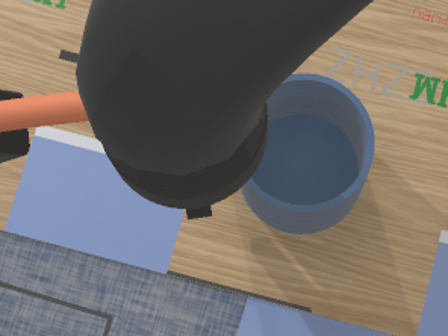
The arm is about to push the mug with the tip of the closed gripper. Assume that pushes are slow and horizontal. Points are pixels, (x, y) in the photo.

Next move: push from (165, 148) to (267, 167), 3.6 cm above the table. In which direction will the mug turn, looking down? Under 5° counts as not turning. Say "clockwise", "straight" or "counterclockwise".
counterclockwise
